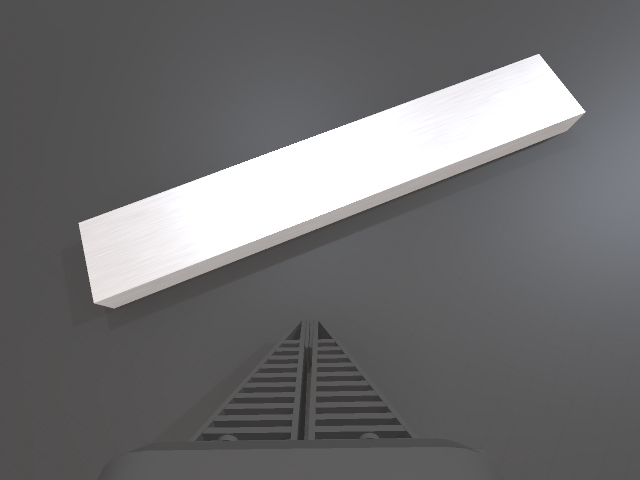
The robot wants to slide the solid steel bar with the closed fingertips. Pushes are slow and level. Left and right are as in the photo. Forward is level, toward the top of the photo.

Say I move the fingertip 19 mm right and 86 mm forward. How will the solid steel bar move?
It slides along with almost no turn.

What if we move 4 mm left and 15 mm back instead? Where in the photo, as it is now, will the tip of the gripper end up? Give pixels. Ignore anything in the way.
(299, 371)

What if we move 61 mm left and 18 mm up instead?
(143, 329)

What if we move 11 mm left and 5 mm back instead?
(282, 344)

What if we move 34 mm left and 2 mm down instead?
(230, 333)

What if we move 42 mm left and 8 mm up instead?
(202, 331)
